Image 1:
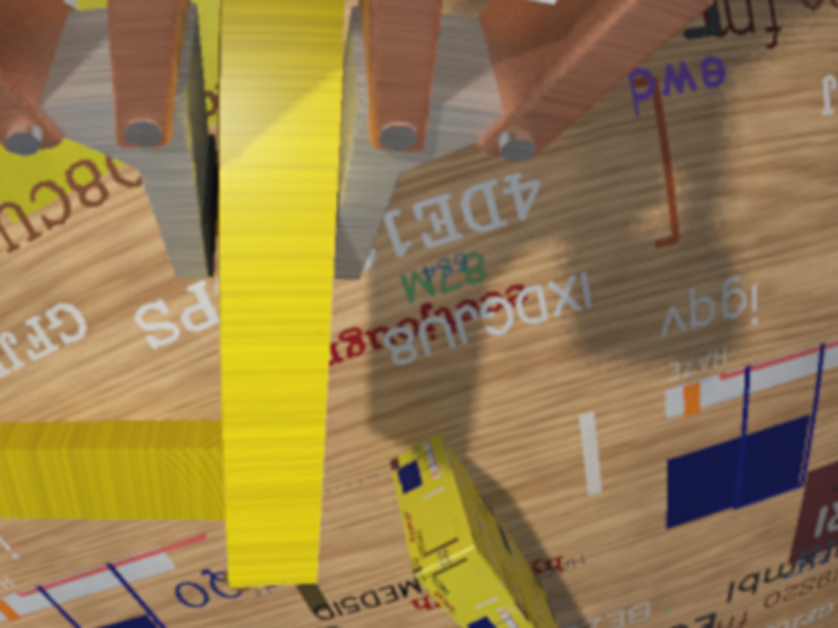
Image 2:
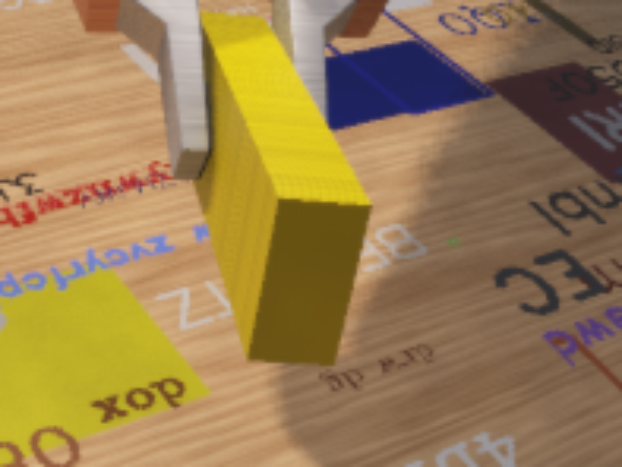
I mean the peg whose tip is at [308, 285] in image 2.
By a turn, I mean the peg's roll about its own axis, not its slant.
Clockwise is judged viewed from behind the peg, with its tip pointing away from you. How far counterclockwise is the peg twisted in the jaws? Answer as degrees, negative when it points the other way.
4.9
